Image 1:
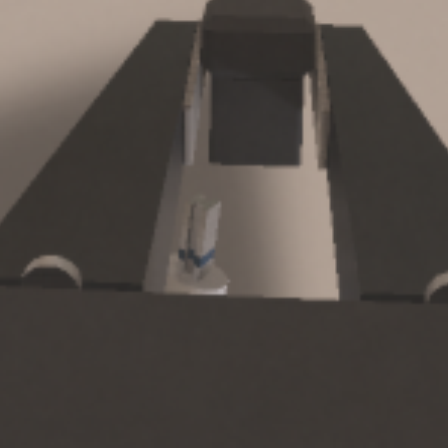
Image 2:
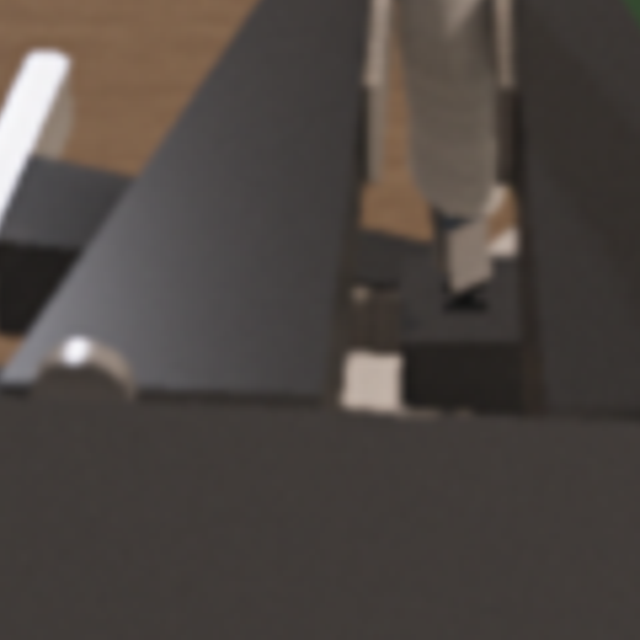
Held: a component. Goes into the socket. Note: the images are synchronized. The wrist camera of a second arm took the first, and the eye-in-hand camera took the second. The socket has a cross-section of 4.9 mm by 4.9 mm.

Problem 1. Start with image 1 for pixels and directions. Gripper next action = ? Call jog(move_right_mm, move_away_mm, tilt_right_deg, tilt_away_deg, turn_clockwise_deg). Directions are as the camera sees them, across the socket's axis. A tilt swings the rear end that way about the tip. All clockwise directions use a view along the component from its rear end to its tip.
jog(8.4, -0.5, 6, 0, 28)
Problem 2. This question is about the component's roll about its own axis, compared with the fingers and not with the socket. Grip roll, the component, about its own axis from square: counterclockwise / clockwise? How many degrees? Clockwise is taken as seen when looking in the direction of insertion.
Can't tell exactly from this view: somewhere between 14° counterclockwise and 47° counterclockwise. I'd look again from closer, or from another side.
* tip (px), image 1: [203, 201]
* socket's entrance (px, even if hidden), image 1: [255, 145]
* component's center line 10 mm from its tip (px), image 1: [196, 255]
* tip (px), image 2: [462, 271]
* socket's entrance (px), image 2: [464, 296]
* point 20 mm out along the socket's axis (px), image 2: [455, 147]
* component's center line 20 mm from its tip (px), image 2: [451, 123]
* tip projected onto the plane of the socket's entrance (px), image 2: [466, 350]
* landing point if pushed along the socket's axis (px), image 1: [203, 143]
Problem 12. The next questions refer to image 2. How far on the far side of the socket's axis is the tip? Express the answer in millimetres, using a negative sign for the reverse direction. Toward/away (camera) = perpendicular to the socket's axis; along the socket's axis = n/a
-8.4
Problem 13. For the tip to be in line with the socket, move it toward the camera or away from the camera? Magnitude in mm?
8.4 mm away
